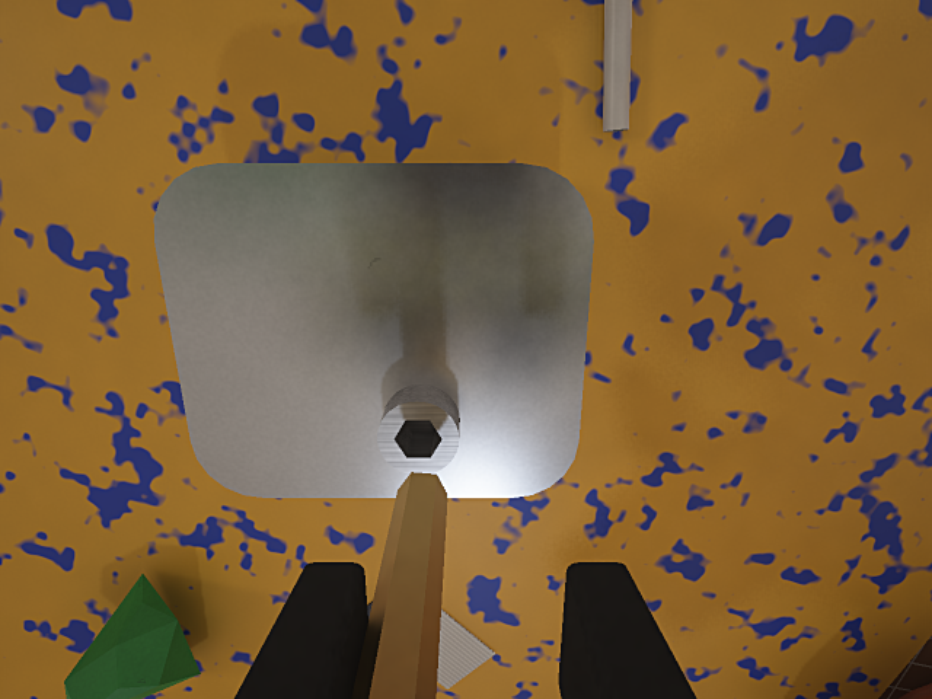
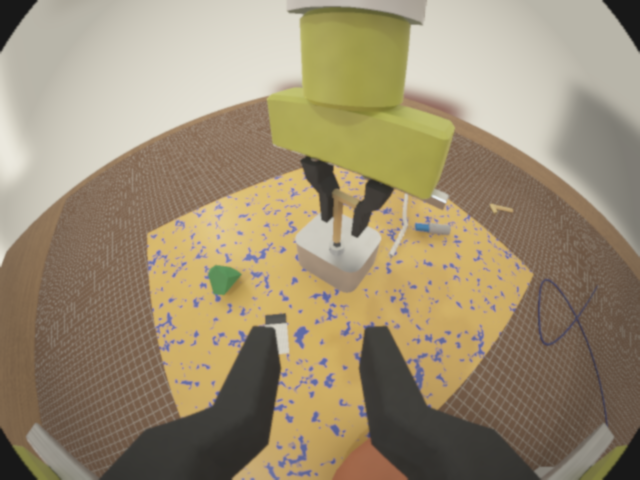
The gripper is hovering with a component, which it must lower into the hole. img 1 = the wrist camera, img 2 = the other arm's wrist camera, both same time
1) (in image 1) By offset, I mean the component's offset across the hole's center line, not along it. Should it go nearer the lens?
Yes

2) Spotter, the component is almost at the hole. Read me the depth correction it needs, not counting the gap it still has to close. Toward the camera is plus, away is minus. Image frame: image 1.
+3.1 mm

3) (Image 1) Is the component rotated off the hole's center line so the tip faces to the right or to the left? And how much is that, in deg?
0°

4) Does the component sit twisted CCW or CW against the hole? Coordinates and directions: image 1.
It sits twisted 5° CW.

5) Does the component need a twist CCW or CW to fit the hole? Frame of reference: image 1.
It needs a 5° twist CCW.
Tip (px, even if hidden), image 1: [422, 490]
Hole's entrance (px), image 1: [418, 439]
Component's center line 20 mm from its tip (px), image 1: [408, 593]
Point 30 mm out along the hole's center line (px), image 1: [393, 571]
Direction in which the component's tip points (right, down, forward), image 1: [0.00, -0.31, 0.95]
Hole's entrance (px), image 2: [337, 244]
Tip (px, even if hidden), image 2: [336, 240]
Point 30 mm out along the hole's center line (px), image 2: [338, 218]
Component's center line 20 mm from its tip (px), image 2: [337, 222]
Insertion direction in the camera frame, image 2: [0.02, 0.66, 0.75]
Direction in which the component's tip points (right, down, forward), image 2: [0.02, 0.66, 0.75]
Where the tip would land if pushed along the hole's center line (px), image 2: [336, 247]
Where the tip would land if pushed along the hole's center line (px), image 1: [427, 458]

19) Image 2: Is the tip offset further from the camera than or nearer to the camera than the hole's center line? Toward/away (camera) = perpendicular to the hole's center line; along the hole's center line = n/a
Nearer

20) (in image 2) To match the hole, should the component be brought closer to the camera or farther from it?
Farther
